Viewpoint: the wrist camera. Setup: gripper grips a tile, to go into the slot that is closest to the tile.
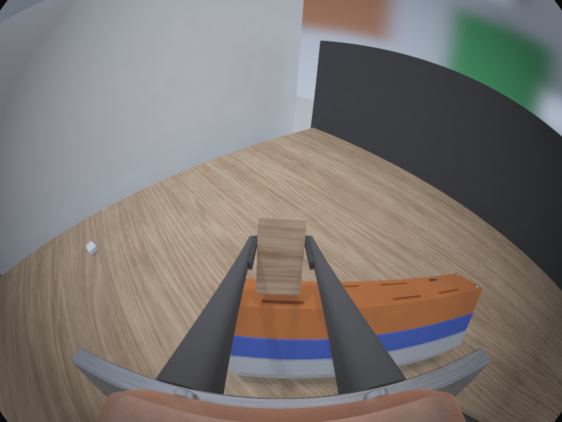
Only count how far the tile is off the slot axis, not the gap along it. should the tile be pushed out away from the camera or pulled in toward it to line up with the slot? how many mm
pushed out away from the camera, 10.1 mm

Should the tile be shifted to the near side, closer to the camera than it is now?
No

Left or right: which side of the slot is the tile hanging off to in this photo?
left
